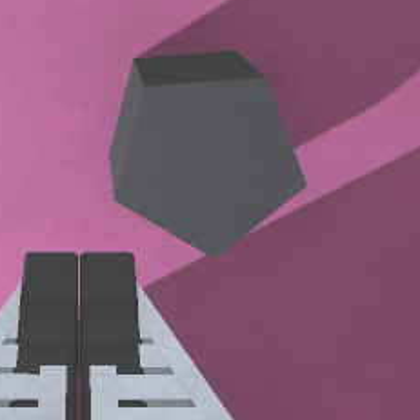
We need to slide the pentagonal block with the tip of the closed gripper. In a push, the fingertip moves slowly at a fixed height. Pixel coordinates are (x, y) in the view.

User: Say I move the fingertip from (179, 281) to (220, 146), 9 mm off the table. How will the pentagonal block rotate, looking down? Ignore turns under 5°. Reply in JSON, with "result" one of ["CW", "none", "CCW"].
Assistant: {"result": "CCW"}
